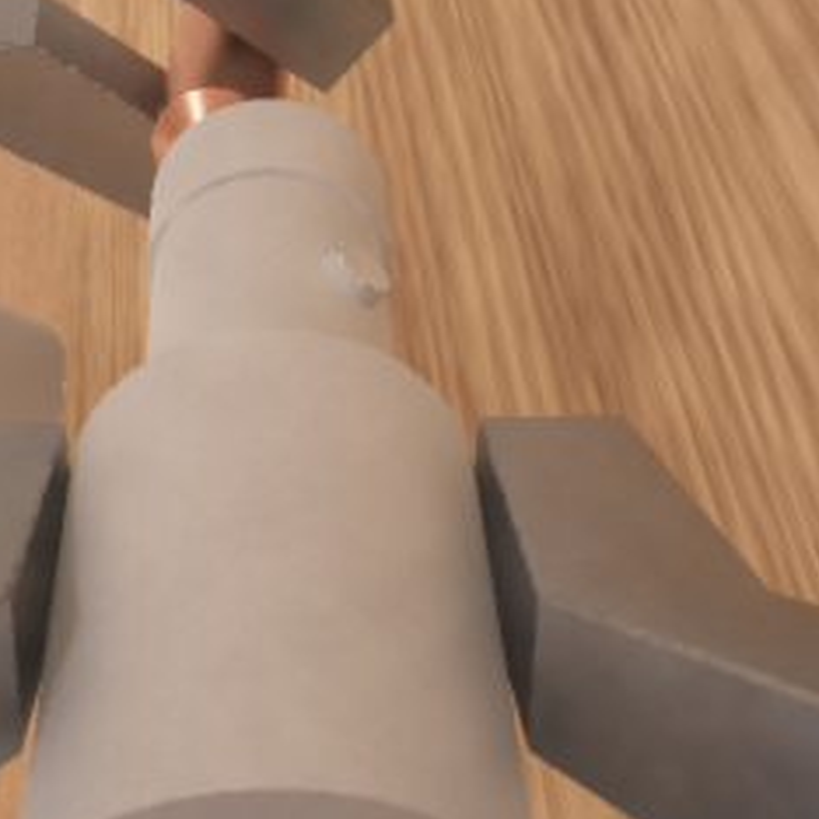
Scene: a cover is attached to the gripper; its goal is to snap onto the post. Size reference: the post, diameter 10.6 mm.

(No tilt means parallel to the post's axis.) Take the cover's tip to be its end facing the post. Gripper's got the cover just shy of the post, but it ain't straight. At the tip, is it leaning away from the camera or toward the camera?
Away

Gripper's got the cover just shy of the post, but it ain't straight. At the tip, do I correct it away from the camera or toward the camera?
Toward

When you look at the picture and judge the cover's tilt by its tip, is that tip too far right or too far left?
The tip is too far left.

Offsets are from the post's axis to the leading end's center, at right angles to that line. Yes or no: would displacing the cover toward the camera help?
Yes

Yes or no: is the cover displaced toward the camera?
No

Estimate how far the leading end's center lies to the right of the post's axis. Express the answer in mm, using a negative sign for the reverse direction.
4.9

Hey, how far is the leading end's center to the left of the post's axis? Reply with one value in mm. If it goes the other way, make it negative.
-4.9

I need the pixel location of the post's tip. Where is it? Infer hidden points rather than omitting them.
(214, 159)

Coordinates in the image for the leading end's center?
(268, 203)

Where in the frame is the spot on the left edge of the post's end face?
(173, 153)

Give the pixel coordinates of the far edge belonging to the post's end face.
(209, 193)

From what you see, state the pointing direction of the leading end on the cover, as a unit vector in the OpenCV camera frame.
[0.03, -0.65, 0.76]

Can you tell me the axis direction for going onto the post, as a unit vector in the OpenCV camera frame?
[0.09, -0.67, 0.73]

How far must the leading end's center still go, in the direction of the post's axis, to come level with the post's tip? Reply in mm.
3.4 mm

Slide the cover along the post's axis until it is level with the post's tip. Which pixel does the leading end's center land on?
(270, 180)

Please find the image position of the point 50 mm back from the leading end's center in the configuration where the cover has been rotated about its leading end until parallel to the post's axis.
(212, 687)
